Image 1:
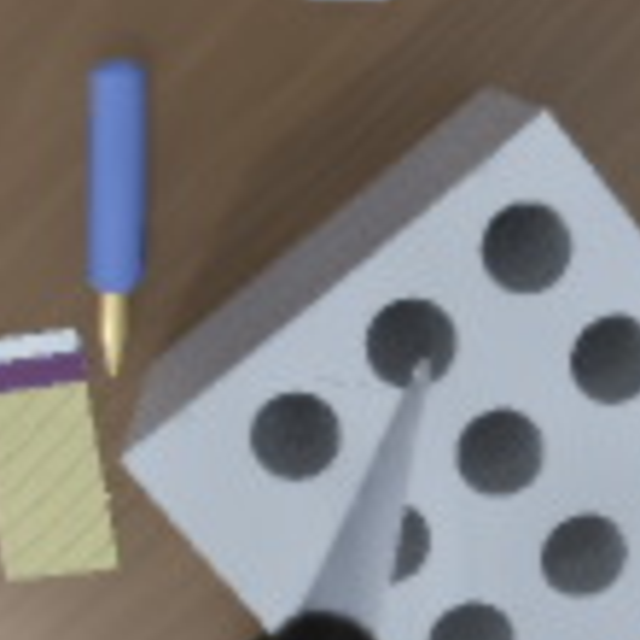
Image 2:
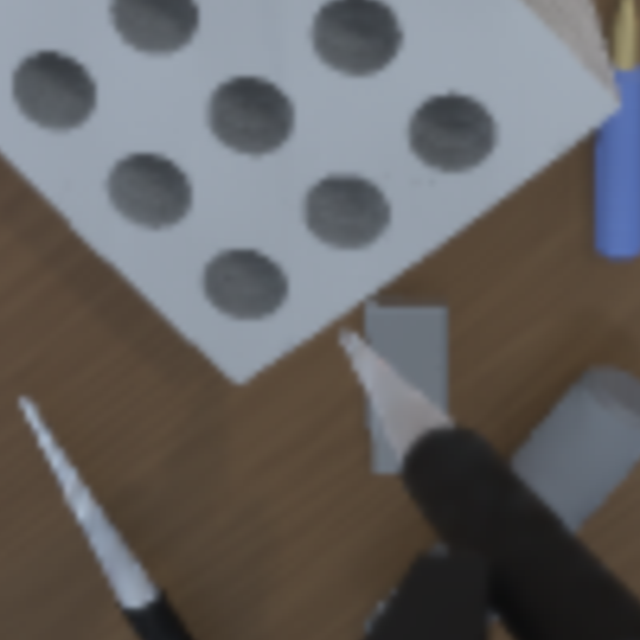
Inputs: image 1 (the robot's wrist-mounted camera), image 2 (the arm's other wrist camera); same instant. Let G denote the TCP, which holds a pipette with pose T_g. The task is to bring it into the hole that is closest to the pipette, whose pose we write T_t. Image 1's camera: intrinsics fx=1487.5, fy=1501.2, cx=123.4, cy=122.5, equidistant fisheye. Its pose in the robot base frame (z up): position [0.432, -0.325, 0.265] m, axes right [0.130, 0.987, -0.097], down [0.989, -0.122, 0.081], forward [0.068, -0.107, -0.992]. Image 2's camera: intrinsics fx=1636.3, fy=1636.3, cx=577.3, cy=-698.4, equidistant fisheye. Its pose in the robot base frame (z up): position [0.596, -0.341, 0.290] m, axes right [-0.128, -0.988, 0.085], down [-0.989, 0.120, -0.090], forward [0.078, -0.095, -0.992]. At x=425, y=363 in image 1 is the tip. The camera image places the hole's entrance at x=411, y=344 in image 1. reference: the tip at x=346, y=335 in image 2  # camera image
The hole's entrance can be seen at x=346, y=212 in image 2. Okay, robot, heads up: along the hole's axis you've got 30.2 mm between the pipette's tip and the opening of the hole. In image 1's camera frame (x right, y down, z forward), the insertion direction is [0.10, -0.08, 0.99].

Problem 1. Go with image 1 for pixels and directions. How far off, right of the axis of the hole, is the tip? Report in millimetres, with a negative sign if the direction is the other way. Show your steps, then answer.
Tip at x=425, y=363, hole at x=411, y=344
Gap along the axis ≈ 30.2 mm
Pushed straight in, it lands at x=403, y=312
Its miss has a component of 8.8 px left
Scale that way ≈ 7.01 px/mm
Offset = 8.8 / 7.01 = 1.3 mm
=> -1.3
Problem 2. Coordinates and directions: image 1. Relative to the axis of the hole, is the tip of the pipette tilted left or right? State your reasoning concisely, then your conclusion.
Tip at x=425, y=363
50 mm back along its center line: x=340, y=615
If it were straight, that would be at x=480, y=498
The difference has a component of 130.1 px left
At about 10.93 px/mm, that's 130.1 / 10.93 = 11.9 mm
Its back end leans asin(11.9 / 50) = 14° that way, so its tip points right
=> Right
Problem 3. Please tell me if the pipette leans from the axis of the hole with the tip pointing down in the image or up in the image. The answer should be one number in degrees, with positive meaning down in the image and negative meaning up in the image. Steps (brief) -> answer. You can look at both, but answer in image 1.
Tip at x=425, y=363
50 mm back along its center line: x=340, y=615
If it were straight, that would be at x=480, y=498
The difference has a component of 130.4 px down in the image
At about 10.27 px/mm, that's 130.4 / 10.27 = 12.7 mm
Its back end leans asin(12.7 / 50) = 15° that way, so its tip points up in the image
=> -15
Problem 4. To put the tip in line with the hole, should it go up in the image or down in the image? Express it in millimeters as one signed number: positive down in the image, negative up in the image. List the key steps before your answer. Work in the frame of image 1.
Tip at x=425, y=363, hole at x=411, y=344
Gap along the axis ≈ 30.2 mm
Pushed straight in, it lands at x=403, y=312
Its miss has a component of 31.6 px up in the image
Scale that way ≈ 6.96 px/mm
Offset = 31.6 / 6.96 = 4.5 mm
=> 4.5
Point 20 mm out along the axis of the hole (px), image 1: x=425, y=379
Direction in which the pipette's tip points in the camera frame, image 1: [0.33, -0.33, 0.89]
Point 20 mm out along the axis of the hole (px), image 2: x=339, y=273
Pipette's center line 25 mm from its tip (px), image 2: x=385, y=387
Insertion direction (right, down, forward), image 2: [-0.08, 0.09, 0.99]
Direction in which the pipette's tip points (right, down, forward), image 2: [-0.32, 0.33, 0.89]
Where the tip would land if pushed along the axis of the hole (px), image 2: x=355, y=238
